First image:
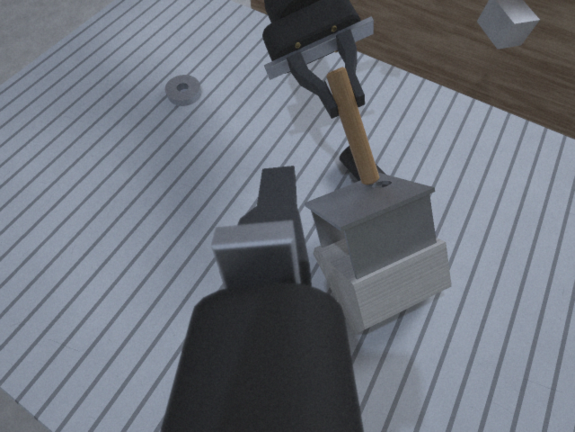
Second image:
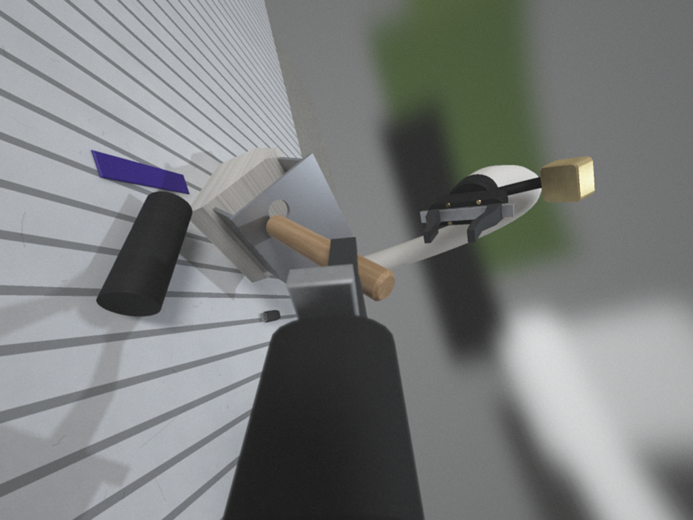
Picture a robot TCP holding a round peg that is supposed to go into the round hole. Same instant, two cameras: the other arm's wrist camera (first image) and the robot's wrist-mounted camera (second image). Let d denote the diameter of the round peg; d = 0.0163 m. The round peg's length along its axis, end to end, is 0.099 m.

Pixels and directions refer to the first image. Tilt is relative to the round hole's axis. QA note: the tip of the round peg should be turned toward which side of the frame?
Left
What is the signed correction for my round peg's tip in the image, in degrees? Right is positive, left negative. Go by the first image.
-6°
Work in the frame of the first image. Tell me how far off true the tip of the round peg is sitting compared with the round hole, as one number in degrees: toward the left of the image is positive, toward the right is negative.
-6°
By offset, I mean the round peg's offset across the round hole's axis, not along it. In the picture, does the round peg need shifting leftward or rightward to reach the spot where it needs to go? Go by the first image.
It needs shifting rightward.
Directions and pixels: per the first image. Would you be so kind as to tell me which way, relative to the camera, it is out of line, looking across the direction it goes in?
Away from the camera
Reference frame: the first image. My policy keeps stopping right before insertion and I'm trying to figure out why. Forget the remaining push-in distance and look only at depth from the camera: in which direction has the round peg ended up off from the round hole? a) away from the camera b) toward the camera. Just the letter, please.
a
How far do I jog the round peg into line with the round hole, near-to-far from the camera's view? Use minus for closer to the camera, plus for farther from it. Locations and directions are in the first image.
-5.8 mm
